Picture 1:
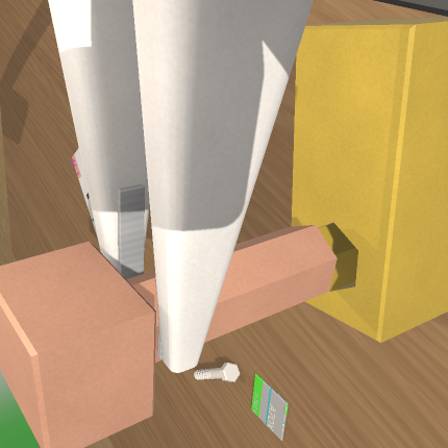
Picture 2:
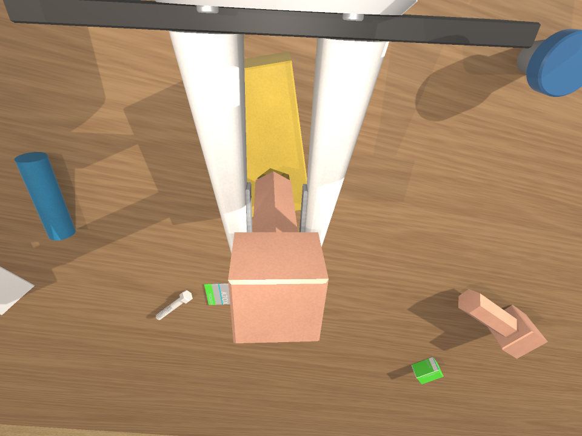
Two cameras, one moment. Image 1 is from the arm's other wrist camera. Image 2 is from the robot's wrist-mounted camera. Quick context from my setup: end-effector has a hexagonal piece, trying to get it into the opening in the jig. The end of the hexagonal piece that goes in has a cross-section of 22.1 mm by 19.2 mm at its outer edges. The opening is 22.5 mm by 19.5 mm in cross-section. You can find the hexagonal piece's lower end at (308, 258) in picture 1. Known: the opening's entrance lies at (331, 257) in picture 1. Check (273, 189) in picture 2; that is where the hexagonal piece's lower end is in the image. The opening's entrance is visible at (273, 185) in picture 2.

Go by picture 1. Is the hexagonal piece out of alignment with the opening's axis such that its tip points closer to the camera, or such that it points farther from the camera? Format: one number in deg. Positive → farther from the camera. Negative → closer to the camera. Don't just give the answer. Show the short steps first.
If it were straight, the hexagonal piece would be seen about 50° from end-on
It's seen about 50° from end-on
Its tail end leans 50 - 50 = 0°
So: 0
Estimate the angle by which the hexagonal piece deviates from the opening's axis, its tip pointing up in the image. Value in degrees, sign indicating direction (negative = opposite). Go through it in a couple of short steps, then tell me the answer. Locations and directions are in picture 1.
Tip at (308, 258)
50 mm back along its center line: (159, 312)
If it were straight, that would be at (157, 310)
The difference has a component of 3.4 px down in the image
At about 4.08 px/mm, that's 3.4 / 4.08 = 0.8 mm
Its tail end leans asin(0.8 / 50) = 1° that way, so its tip points up in the image
So: 1
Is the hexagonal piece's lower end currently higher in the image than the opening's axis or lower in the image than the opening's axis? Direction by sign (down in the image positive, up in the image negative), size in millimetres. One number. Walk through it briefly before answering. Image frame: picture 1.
Tip at (308, 258), opening at (331, 257)
Gap along the axis ≈ 9.3 mm
Pushed straight in, it lands at (332, 250)
Its miss has a component of 6.9 px up in the image
Scale that way ≈ 3.4 px/mm
Offset = 6.9 / 3.4 = 2.0 mm
So: -2.0
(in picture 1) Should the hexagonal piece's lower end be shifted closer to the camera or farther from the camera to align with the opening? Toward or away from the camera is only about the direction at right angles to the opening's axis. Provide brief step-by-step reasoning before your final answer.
Picture 1: tip at (308, 258), opening at (331, 257)
Picture 2: tip at (273, 189), opening at (273, 185)
Let g be the gap along the axis, d the offset away from picture 1's camera, and s the offset downward in picture 1
s ≈ -2.0 mm
In picture 1 it looks 5.9 mm out along the axis: 0.75 g + 0.67 d + 0.01 s = 5.9
In picture 2 it looks -0.3 mm across the axis (right is positive): -0.74 d + 0.67 s = -0.3
Solving: g = 9.1 mm, d = -1.4 mm
So: farther
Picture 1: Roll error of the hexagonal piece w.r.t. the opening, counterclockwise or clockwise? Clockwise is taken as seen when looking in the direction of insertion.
clockwise
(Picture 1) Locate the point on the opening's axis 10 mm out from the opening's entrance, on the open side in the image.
(306, 266)
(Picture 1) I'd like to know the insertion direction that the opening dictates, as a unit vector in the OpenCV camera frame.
[0.85, -0.26, 0.45]
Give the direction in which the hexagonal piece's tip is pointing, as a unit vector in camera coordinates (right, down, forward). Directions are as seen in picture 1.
[0.84, -0.27, 0.46]
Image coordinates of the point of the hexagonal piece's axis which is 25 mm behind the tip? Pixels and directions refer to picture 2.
(274, 214)
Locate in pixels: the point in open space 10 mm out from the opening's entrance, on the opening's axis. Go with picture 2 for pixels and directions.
(273, 194)
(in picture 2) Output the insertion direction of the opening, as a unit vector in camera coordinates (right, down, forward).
[-0.04, -0.56, 0.83]
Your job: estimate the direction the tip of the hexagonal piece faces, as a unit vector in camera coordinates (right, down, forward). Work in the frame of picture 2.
[-0.06, -0.56, 0.82]
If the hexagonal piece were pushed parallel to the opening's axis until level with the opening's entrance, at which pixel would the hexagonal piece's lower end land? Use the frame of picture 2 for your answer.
(273, 181)
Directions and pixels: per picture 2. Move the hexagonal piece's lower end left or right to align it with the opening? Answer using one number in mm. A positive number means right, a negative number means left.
0.3
